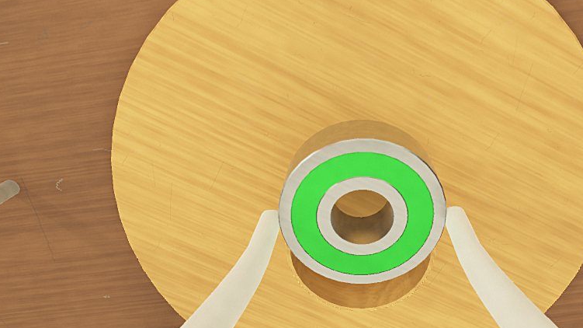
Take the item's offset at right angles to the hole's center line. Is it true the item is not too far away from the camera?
Yes

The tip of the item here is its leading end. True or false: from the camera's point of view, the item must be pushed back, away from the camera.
True

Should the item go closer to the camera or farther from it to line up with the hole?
Farther

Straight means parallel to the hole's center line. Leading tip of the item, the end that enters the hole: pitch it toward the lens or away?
Away

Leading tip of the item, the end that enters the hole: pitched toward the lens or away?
Toward the lens
